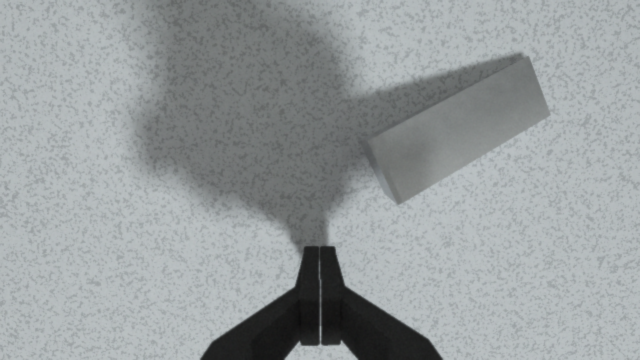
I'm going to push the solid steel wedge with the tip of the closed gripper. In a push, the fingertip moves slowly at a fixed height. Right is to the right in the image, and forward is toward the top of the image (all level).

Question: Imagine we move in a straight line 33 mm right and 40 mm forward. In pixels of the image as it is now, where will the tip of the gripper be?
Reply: [408, 162]

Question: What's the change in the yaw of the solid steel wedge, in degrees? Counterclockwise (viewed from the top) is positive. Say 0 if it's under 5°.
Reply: 0

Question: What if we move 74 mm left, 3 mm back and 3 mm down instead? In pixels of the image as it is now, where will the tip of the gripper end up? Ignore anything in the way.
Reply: [135, 267]
